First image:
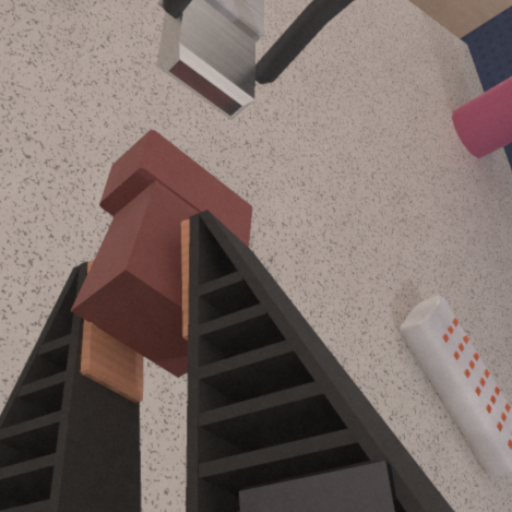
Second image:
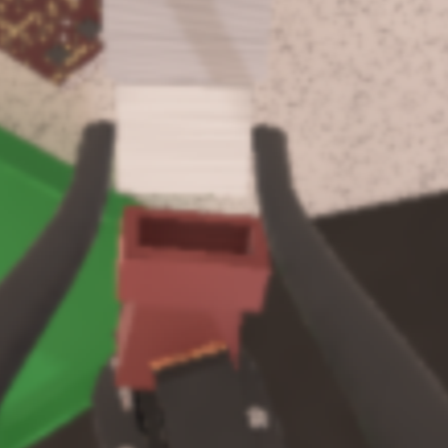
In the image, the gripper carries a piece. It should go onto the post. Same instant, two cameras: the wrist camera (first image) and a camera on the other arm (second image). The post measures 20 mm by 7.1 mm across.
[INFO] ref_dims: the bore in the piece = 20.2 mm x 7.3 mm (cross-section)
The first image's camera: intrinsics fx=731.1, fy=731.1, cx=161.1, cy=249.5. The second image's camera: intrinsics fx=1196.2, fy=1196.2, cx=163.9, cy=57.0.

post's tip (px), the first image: [206, 88]
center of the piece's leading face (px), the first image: [182, 186]
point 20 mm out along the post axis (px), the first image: [201, 155]
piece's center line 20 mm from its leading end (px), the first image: [167, 261]
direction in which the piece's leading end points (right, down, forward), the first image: [0.15, -0.70, 0.70]
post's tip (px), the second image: [182, 185]
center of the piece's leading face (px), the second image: [195, 235]
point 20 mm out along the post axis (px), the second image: [180, 271]
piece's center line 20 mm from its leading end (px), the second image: [183, 310]
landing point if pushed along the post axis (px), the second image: [198, 150]
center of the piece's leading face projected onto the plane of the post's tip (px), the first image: [189, 120]
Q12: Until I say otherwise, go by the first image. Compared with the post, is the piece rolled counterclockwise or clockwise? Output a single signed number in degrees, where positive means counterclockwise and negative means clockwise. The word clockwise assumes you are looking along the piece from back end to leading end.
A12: -1
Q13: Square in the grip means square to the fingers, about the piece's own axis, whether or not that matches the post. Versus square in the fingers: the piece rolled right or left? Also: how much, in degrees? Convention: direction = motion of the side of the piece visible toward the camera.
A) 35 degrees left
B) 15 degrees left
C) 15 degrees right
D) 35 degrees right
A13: B
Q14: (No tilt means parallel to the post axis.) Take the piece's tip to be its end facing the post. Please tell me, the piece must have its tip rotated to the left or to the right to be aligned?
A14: To the left.
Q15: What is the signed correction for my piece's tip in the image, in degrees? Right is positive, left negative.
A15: -4°
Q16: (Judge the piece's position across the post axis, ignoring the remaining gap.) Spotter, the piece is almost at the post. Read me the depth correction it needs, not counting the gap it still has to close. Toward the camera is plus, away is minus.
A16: +8 mm
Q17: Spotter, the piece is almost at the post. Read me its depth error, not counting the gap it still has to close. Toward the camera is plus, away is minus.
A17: -8 mm
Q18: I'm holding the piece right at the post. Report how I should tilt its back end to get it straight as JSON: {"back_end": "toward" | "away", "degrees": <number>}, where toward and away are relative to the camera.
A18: {"back_end": "away", "degrees": 3}
